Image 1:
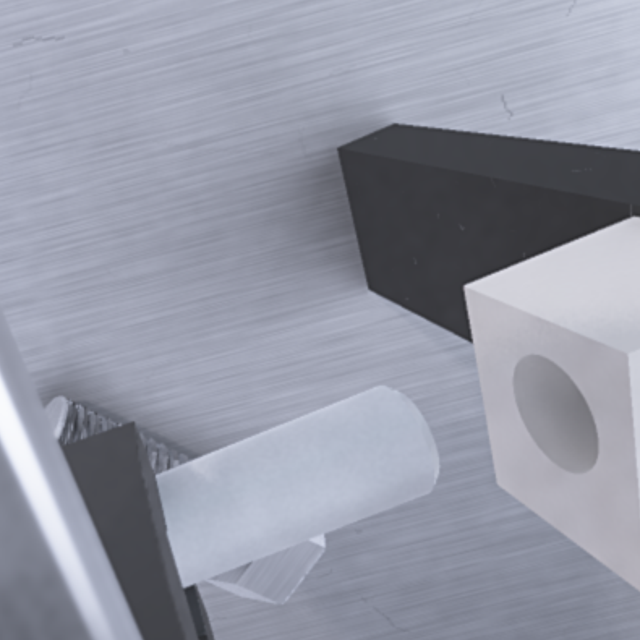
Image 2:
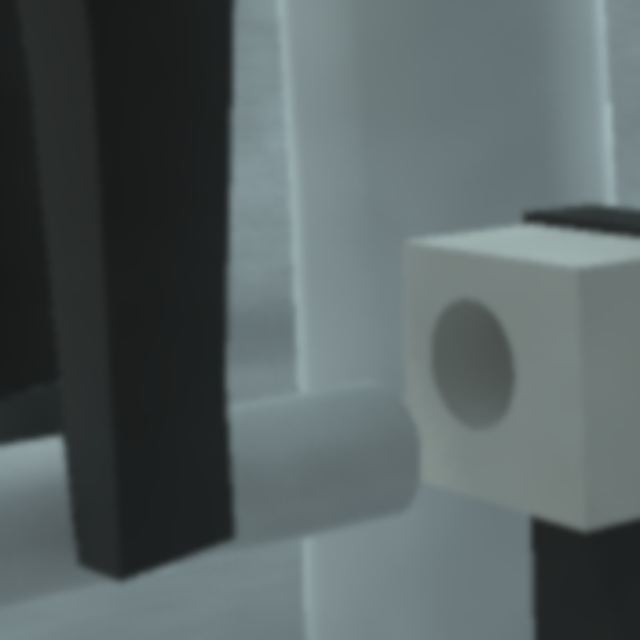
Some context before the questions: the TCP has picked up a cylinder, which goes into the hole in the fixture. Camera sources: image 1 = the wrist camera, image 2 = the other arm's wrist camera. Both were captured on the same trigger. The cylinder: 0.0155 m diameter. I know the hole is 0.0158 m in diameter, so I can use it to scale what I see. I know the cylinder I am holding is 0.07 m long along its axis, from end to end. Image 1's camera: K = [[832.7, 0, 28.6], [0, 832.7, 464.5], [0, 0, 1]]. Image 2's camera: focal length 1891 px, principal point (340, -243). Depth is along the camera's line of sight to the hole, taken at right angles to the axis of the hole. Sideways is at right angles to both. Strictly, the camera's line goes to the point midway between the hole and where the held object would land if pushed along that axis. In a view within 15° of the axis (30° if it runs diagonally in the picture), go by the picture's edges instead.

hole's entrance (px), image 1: (553, 414)
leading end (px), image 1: (413, 435)
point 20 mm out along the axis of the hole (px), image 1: (395, 475)
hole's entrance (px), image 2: (471, 364)
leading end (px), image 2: (389, 446)
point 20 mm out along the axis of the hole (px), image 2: (345, 386)
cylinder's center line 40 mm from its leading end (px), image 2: (98, 507)
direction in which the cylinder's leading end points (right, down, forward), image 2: [0.79, 0.06, 0.61]
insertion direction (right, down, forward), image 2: [0.79, 0.06, 0.61]
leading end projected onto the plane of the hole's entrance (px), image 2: (475, 428)
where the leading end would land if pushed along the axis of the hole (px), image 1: (515, 395)
